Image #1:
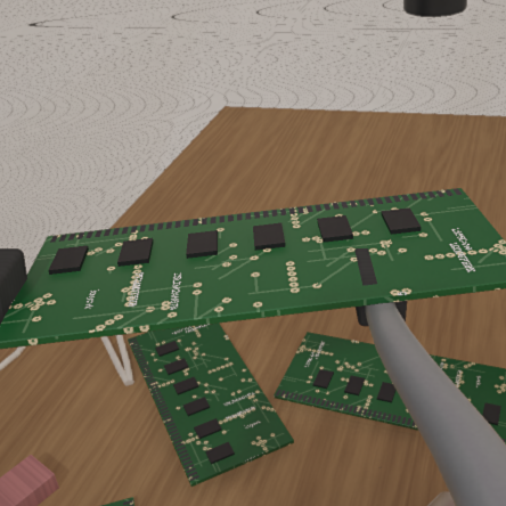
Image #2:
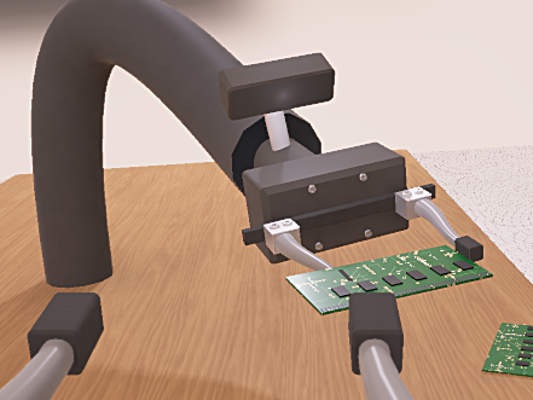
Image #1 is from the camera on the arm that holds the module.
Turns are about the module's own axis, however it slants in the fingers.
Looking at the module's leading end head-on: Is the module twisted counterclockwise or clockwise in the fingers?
Clockwise
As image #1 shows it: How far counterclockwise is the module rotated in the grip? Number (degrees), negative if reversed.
6
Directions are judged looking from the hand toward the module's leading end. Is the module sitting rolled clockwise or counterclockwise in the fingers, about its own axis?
Counterclockwise
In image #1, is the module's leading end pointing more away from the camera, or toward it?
Away
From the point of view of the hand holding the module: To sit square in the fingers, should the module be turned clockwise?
Yes
